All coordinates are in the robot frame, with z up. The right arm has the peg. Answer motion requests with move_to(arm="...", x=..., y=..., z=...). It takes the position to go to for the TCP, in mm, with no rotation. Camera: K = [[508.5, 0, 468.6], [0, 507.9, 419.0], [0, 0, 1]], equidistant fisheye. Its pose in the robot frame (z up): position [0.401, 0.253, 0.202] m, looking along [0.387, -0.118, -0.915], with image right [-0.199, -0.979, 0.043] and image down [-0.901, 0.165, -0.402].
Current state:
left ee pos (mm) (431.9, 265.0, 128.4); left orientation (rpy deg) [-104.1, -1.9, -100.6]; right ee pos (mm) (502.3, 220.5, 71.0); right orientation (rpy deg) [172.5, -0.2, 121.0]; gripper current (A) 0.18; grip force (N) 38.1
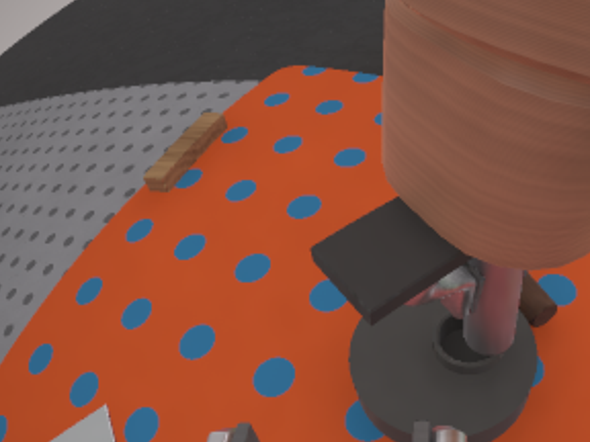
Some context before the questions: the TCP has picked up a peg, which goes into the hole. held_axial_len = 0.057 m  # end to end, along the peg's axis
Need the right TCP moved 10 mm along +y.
move_to(arm="right", x=502.3, y=230.5, z=71.0)

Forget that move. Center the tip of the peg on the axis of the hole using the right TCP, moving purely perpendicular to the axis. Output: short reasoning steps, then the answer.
Now at (502.3, 220.5, 71.0)
Move by (4.7, 6.7, 0.0)
x: 502.3 + 4.7 = 507.0
y: 220.5 + 6.7 = 227.2
z: 71.0 + 0.0 = 71.0
Answer: move_to(arm="right", x=507.0, y=227.2, z=71.0)
